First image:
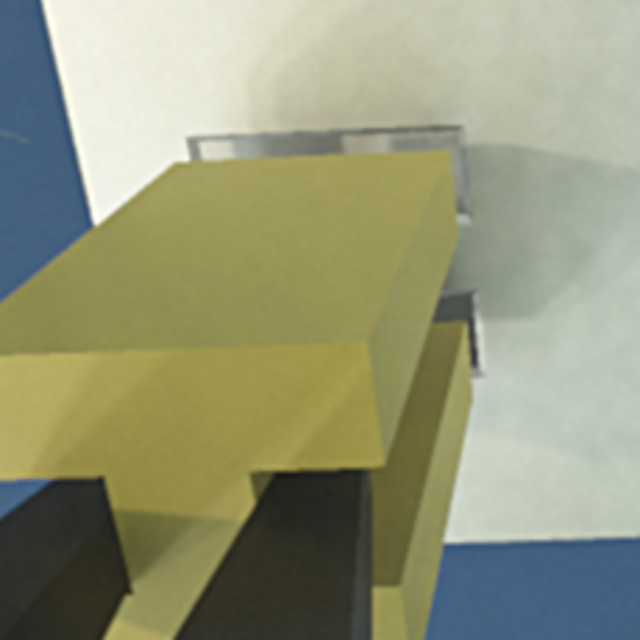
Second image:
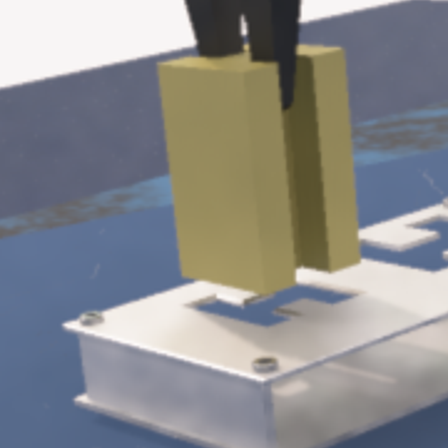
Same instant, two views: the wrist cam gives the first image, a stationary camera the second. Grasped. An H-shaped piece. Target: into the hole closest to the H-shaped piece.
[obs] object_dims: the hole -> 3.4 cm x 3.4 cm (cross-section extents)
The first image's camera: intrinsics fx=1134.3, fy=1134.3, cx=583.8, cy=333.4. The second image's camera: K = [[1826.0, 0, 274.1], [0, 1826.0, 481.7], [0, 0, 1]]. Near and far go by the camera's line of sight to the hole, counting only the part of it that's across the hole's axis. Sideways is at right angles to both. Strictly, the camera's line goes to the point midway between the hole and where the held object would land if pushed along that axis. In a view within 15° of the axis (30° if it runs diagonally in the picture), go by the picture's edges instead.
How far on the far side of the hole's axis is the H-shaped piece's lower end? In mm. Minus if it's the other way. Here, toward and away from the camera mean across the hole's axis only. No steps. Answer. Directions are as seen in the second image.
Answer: -0.1
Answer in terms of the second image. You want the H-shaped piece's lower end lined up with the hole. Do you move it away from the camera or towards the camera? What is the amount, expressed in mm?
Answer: away, 0.1 mm
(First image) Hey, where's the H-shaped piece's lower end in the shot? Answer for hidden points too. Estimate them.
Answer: (331, 284)
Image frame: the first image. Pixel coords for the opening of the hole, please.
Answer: (342, 262)
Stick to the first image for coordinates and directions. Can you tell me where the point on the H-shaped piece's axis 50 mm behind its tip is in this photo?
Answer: (212, 495)
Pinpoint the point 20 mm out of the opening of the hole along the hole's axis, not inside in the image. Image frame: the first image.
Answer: (308, 321)
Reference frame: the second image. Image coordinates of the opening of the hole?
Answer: (273, 298)
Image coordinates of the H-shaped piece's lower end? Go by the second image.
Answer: (270, 270)
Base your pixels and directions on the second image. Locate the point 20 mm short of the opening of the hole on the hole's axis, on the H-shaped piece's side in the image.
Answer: (266, 225)
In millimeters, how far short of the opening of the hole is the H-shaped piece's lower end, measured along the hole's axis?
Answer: 8.0 mm
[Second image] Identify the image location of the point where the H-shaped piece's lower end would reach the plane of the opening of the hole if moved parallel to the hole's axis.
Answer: (273, 299)
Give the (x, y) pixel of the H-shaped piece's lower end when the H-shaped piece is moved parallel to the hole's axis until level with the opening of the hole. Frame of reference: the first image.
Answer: (343, 262)
